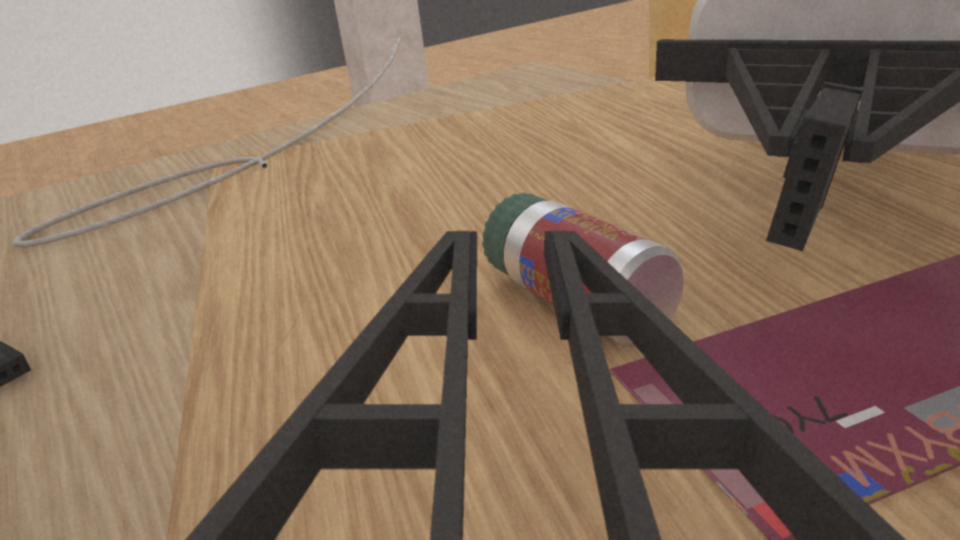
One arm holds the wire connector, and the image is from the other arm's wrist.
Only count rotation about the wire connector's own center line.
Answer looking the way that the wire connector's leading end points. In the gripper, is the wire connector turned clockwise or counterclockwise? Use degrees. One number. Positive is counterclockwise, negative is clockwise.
9

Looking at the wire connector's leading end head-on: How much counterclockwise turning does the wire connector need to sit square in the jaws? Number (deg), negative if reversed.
9
